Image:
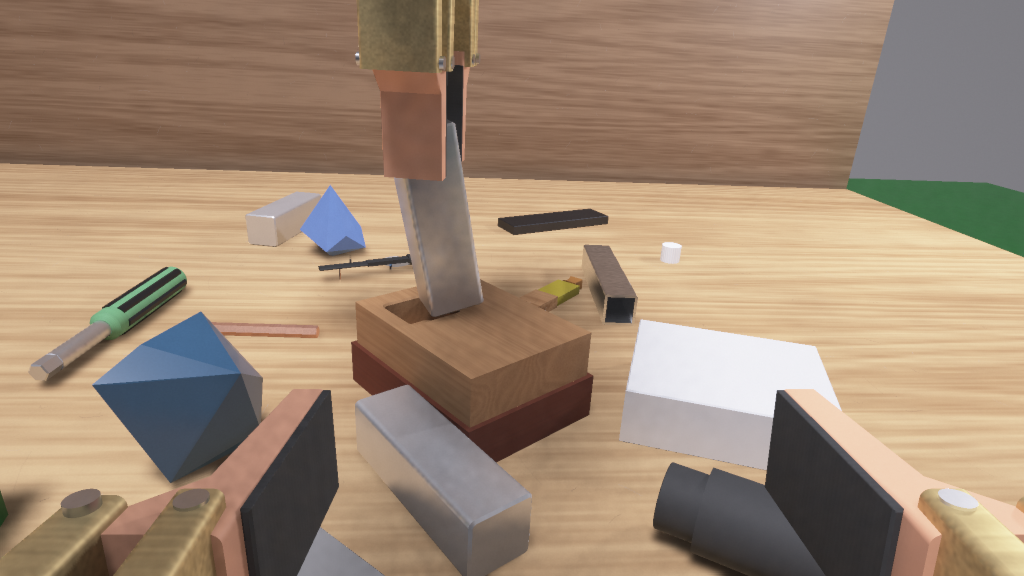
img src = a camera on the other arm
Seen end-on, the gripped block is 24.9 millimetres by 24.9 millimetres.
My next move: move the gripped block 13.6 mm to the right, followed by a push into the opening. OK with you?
No. That move goes the wrong way. Swing the gripped block's upper end 10.1 degrees to the right and 3.0 degrees away from the viewer, pivoting on its lower end. Twist it 18.7 degrees anticlockwise, as seen from its upper end. Move the gripped block 13.6 mm to the left. Then slide it straight in.
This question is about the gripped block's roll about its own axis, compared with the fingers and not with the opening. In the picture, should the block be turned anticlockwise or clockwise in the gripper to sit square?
clockwise
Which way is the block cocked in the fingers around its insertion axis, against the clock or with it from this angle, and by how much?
Against the clock, 28.5°
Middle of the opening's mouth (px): (421, 308)
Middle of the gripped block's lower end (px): (451, 300)
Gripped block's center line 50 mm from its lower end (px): (431, 197)
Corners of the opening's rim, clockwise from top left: (382, 305), (428, 293), (460, 310), (413, 324)
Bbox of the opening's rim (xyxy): [382, 293, 460, 324]
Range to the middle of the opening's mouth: 28.6 cm
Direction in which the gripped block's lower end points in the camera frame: [0.12, 0.89, 0.44]
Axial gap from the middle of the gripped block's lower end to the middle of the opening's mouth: 3.5 mm
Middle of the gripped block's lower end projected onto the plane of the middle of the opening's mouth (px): (450, 307)
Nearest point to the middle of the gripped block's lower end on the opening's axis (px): (421, 301)
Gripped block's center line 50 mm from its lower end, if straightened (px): (452, 194)
